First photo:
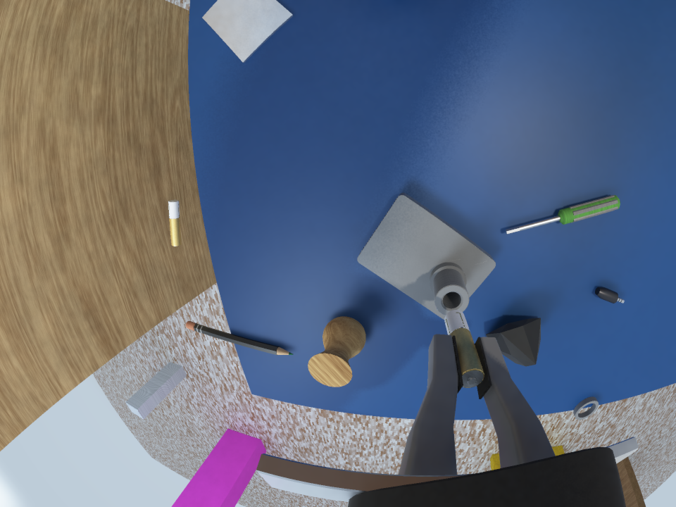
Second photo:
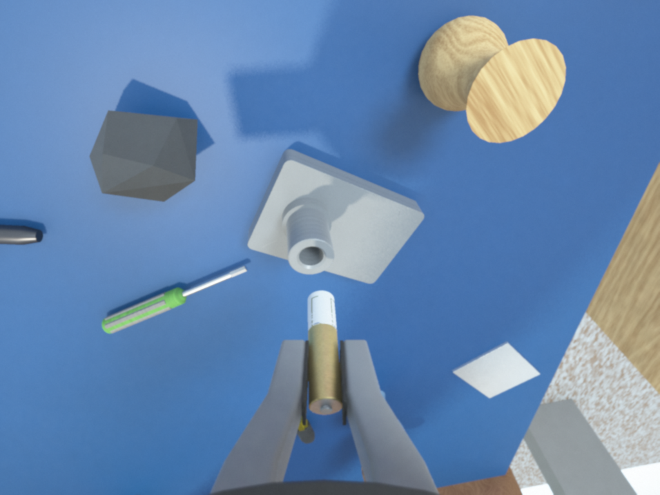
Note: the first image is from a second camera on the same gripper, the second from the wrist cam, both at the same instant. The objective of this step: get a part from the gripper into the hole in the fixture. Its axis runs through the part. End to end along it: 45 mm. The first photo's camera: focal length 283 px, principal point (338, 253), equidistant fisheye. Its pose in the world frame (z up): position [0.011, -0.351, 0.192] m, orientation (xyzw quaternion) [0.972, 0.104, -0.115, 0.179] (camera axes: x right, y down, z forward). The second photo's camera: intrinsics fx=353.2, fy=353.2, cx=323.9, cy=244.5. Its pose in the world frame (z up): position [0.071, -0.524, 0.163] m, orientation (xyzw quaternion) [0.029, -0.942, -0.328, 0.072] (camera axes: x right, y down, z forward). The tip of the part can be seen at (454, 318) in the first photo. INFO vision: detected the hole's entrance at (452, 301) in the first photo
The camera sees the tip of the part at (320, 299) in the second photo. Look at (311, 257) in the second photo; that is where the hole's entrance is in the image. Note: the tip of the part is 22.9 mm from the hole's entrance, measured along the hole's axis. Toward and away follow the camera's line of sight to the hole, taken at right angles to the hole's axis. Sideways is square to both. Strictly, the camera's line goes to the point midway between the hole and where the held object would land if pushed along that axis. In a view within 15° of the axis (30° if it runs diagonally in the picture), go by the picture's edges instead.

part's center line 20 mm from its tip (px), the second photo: (322, 340)
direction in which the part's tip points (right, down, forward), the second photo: [-0.04, -0.62, 0.78]
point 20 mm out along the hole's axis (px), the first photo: (455, 319)
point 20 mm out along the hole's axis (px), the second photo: (315, 290)
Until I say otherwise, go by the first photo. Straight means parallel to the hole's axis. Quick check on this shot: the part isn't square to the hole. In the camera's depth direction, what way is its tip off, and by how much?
Toward the camera, 2°
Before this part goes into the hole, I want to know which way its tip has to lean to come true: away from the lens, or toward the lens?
Away from the lens
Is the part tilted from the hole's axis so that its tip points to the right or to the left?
left
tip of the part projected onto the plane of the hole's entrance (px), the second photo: (315, 261)
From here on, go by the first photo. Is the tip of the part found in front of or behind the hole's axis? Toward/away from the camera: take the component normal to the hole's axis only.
in front
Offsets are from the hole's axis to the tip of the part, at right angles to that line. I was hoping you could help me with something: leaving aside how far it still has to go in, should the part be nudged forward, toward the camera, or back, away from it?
back
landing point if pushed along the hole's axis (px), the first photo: (450, 297)
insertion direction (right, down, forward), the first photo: [0.26, -0.32, 0.91]
